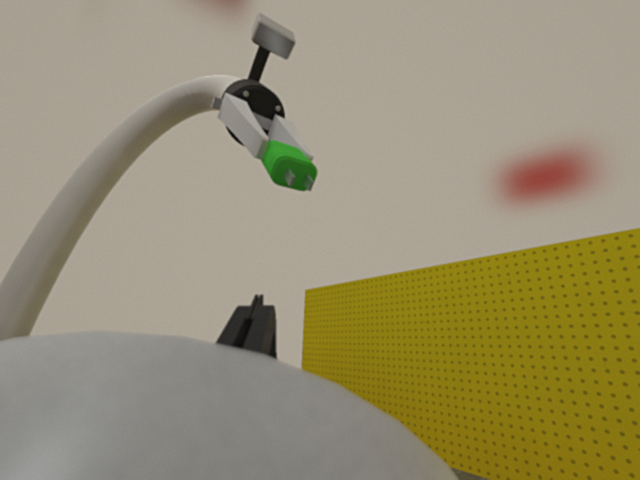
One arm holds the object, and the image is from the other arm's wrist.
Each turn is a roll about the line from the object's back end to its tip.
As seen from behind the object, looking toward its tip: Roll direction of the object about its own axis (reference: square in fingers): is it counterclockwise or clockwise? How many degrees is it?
3.5° clockwise
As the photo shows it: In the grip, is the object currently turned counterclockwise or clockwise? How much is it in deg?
3.5° counterclockwise
